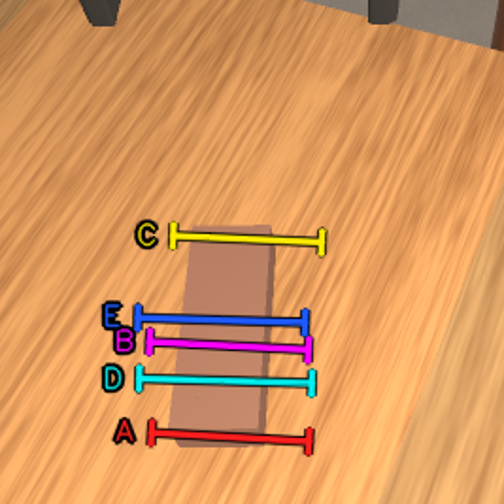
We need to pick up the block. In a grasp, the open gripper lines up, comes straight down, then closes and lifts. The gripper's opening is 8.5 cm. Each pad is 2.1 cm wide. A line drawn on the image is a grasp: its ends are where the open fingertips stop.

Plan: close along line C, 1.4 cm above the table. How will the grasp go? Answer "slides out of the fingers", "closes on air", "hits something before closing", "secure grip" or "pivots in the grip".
secure grip
